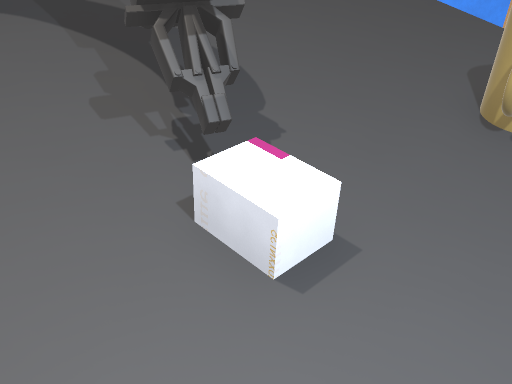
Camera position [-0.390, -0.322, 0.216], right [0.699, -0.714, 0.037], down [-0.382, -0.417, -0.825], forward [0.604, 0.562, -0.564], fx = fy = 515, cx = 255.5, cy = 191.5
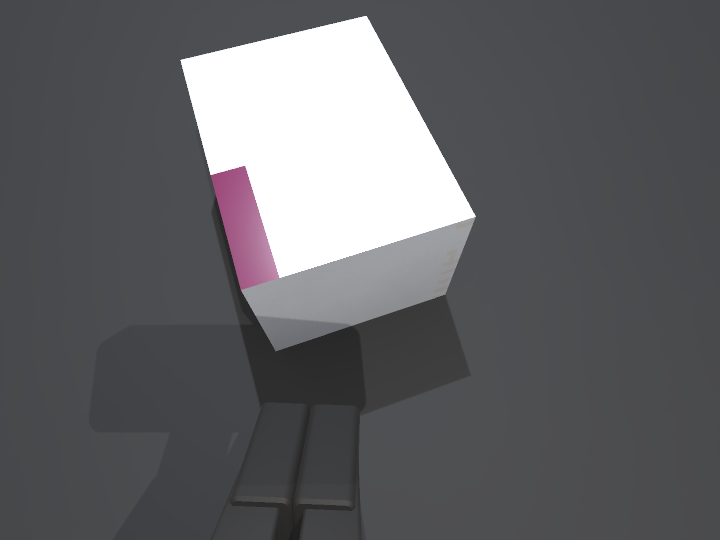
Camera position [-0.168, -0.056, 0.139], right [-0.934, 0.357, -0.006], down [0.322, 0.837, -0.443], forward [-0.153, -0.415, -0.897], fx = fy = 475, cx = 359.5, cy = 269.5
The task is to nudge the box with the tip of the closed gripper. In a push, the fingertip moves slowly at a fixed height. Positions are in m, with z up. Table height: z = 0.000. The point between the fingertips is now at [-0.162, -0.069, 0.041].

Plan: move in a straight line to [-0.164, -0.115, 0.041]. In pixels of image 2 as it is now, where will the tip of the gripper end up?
[256, 253]

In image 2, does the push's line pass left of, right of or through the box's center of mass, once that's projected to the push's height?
Left of it

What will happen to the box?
It slides, and turns clockwise by about 10° (seen from above).
